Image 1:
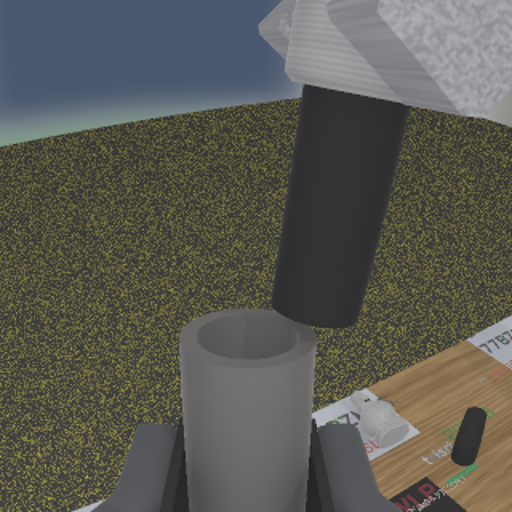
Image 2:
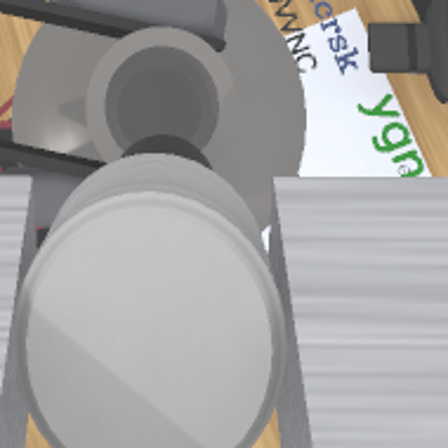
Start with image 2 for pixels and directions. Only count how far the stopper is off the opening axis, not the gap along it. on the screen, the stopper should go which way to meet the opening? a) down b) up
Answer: b
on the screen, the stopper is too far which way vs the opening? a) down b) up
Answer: a
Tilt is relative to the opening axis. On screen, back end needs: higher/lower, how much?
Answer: Higher, 8°
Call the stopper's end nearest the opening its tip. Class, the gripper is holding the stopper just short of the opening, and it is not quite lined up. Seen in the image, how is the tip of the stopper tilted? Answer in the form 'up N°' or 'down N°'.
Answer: up 8°
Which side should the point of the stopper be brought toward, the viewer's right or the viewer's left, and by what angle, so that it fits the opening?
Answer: The viewer's left, 2°
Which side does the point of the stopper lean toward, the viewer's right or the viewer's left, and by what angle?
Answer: The viewer's right, 2°
